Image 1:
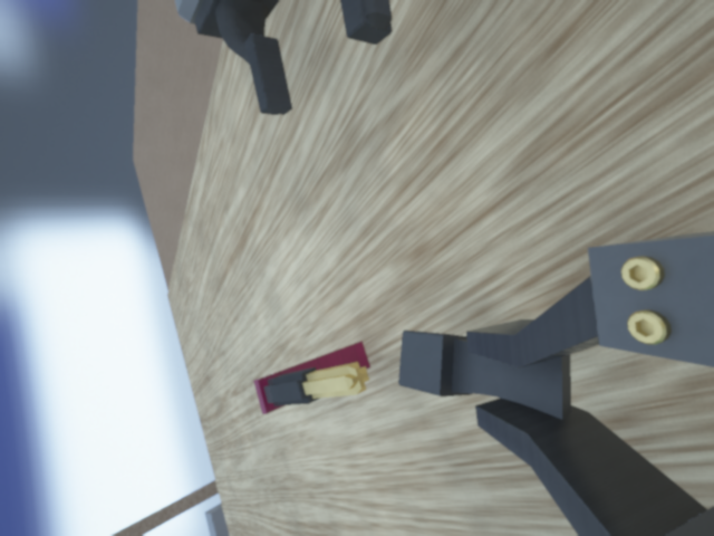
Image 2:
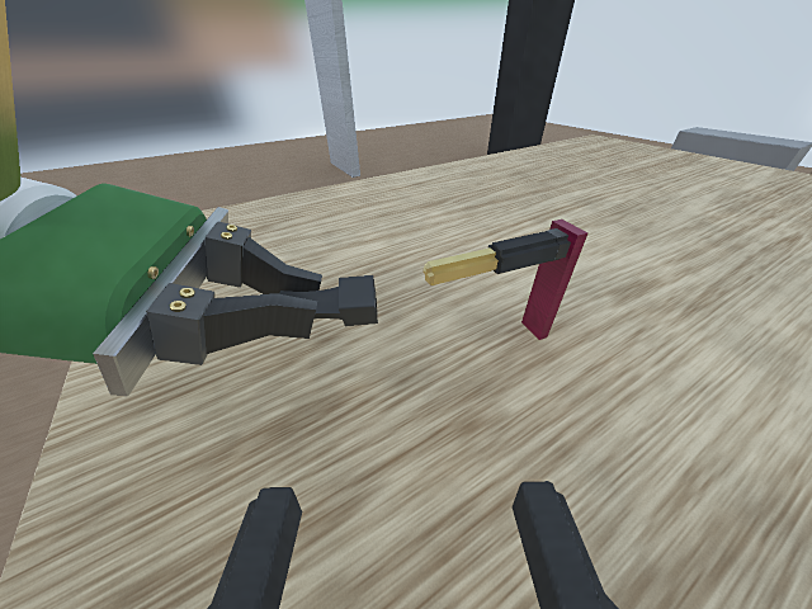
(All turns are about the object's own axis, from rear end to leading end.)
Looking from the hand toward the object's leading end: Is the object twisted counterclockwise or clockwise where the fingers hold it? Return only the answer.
Clockwise

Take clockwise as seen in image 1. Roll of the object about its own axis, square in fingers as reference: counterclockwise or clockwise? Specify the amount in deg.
17.1 degrees clockwise

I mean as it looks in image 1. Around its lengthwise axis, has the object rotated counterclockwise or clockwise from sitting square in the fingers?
Clockwise
